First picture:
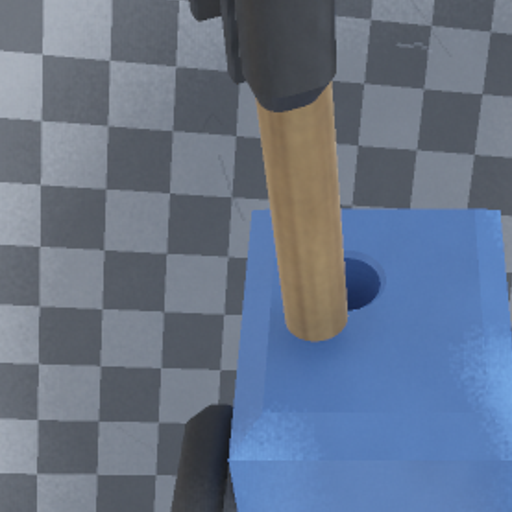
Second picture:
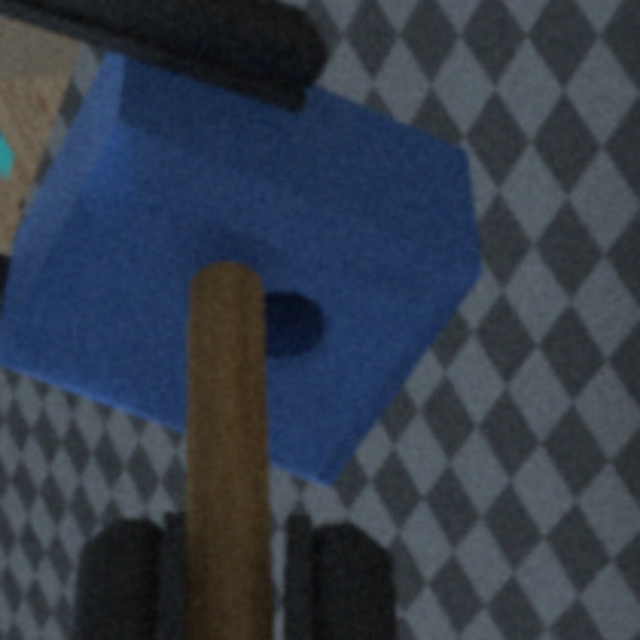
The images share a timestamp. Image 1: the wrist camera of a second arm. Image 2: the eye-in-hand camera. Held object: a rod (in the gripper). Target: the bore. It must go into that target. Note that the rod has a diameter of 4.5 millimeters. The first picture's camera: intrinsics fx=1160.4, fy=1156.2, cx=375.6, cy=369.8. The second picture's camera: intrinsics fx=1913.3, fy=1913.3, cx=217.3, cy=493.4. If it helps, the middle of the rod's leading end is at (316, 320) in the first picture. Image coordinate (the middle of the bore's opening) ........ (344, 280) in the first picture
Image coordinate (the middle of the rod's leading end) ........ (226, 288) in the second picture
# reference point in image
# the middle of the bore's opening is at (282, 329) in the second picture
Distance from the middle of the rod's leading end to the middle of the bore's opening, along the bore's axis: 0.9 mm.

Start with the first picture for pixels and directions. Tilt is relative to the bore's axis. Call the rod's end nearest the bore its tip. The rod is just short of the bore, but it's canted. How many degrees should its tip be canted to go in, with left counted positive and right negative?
+2°

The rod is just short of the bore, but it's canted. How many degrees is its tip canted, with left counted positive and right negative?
-2°

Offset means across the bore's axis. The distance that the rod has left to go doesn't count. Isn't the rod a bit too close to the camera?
Yes

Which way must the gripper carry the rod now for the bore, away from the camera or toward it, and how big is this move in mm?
Away from the camera, 5 mm.
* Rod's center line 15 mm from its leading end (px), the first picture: (300, 162)
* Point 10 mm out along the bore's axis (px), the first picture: (341, 182)
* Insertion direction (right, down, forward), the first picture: [0.00, 0.61, 0.79]
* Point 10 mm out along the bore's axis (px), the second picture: (282, 435)
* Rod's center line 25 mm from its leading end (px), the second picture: (228, 578)
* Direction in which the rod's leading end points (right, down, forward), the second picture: [0.00, -0.67, 0.74]
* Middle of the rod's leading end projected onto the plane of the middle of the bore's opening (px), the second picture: (226, 279)
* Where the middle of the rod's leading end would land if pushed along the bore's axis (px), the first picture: (317, 328)

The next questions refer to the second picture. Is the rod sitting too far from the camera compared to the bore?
No

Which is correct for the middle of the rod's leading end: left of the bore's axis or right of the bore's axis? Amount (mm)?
Left, 4 mm

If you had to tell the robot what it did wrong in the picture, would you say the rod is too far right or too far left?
I'd say it's too far left.
